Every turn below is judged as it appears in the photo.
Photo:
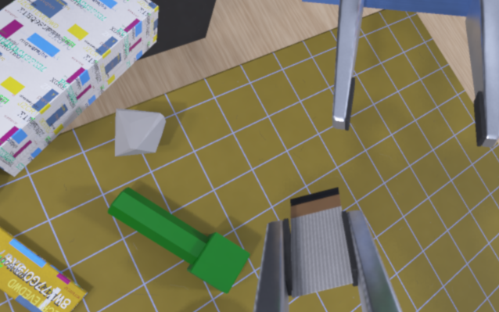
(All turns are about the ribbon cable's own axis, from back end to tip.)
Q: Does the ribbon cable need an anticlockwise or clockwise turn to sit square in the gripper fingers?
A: Clockwise
